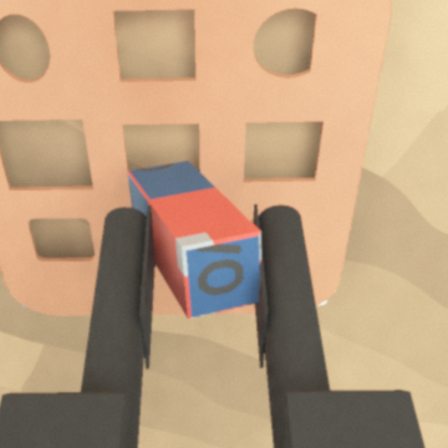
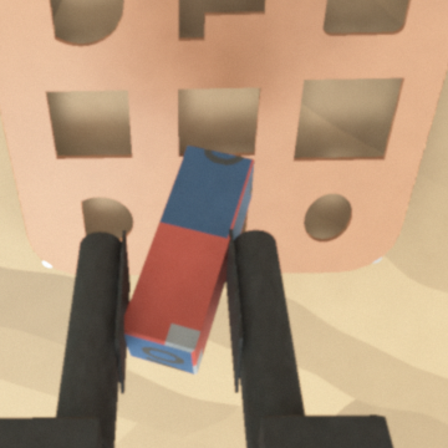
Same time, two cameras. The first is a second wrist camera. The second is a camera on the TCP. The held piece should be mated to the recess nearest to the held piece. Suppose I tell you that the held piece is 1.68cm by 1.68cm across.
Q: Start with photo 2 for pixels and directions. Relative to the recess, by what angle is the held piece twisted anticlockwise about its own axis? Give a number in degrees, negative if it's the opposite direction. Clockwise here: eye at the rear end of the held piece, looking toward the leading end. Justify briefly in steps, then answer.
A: Across its leading end, its midline runs from (192, 163) to (251, 176)
Matched to the recess, that would run from (192, 163) to (251, 176)
So it's rolled about 0°
Final answer: 0

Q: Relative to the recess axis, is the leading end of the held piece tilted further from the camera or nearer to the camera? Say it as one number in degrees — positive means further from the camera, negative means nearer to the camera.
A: -18

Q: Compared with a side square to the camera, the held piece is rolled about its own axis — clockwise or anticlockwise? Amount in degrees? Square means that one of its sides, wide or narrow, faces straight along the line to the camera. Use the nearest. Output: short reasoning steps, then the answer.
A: Across its leading end, its midline runs from (192, 163) to (251, 176)
Square to the camera, that would run from (192, 160) to (250, 179)
So it's rolled about 10° anticlockwise
Final answer: 10° anticlockwise

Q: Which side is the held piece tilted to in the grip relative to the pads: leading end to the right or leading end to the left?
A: Right

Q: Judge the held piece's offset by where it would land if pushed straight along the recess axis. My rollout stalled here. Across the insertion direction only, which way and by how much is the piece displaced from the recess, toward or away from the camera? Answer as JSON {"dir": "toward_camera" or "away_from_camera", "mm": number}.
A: {"dir": "away_from_camera", "mm": 1.3}

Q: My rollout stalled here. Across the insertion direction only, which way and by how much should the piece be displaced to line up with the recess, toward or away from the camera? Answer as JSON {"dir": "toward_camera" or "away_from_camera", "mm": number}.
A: {"dir": "toward_camera", "mm": 1.3}

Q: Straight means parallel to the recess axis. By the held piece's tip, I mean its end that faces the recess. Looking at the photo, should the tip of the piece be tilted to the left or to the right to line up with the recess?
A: To the left.
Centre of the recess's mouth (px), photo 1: (162, 154)
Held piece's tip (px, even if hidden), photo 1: (160, 194)
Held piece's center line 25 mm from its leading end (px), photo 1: (187, 229)
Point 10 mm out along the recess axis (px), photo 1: (161, 176)
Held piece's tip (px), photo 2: (221, 170)
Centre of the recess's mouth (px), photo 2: (217, 123)
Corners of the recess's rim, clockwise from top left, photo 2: (177, 89), (260, 87), (255, 155), (178, 157)
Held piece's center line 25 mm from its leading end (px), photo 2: (192, 254)
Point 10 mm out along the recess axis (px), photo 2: (219, 144)
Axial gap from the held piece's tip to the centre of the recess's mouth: 19.2 mm
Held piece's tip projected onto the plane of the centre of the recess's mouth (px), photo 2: (217, 127)
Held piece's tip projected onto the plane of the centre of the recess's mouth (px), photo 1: (162, 151)
